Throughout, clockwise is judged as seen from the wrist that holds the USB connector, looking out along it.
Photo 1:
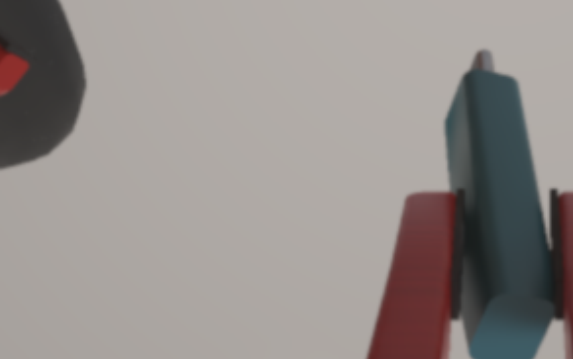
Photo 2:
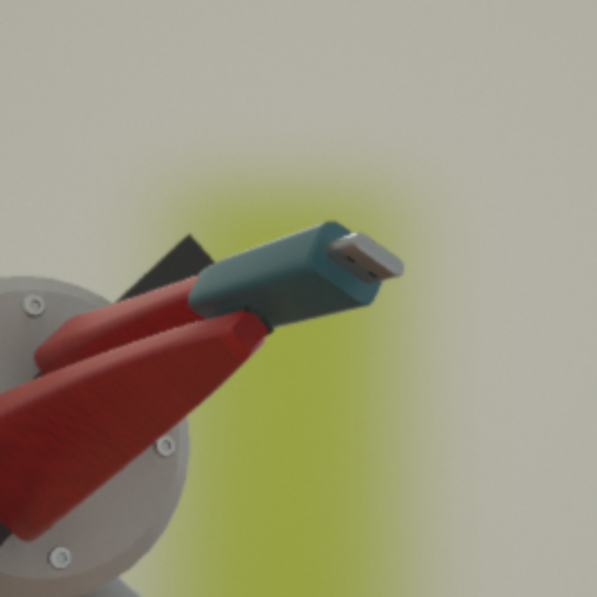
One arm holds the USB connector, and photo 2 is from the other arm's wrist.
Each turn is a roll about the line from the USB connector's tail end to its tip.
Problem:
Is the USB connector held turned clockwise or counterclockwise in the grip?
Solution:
clockwise

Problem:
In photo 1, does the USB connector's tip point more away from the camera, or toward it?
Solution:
away
